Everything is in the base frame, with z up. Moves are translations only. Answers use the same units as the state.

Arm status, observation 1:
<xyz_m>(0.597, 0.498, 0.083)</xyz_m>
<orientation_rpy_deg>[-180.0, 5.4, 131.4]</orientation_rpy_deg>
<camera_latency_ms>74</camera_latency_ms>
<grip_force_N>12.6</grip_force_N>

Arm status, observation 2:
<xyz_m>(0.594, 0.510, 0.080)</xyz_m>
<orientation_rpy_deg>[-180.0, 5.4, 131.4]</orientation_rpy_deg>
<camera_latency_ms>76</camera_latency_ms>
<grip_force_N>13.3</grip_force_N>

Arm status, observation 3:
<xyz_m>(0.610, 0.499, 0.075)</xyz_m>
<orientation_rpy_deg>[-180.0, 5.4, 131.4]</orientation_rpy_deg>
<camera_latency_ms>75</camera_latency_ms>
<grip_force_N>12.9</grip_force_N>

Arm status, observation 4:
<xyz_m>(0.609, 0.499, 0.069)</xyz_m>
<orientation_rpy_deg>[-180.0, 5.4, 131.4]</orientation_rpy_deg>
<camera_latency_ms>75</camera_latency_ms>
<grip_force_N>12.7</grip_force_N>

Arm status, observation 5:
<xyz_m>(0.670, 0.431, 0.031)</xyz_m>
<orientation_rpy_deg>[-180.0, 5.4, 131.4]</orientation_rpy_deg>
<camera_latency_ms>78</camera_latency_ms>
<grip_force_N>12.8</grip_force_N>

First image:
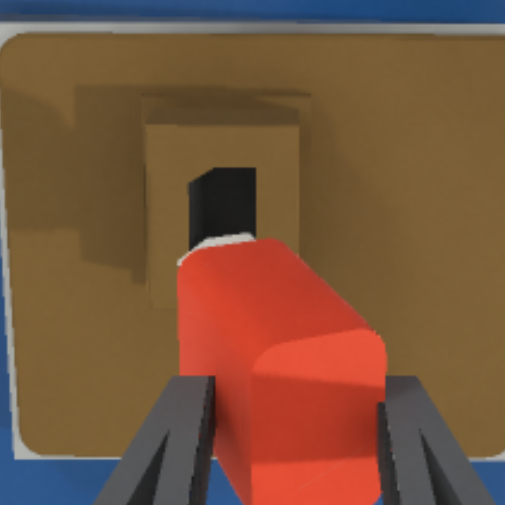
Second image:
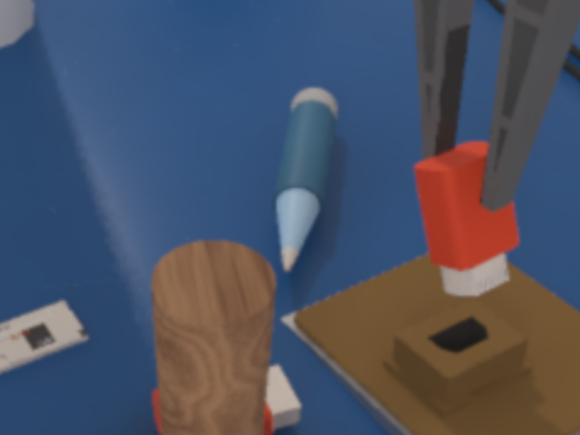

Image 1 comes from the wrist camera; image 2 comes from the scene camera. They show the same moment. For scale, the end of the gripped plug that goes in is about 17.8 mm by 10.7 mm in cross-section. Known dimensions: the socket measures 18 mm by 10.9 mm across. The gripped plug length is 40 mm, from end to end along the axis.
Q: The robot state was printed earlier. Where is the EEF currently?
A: (0.670, 0.431, 0.031)
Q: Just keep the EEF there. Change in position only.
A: (0.000, 0.000, 0.000)
